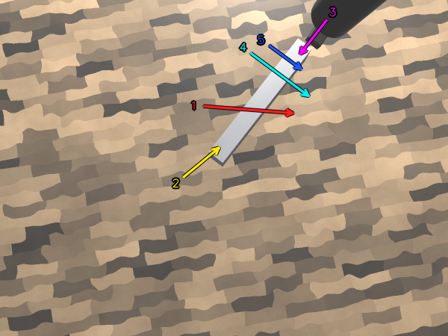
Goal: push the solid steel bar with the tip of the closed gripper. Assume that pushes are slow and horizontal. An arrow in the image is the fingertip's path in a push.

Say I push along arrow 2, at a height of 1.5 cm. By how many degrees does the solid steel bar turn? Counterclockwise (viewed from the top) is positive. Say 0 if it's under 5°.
0
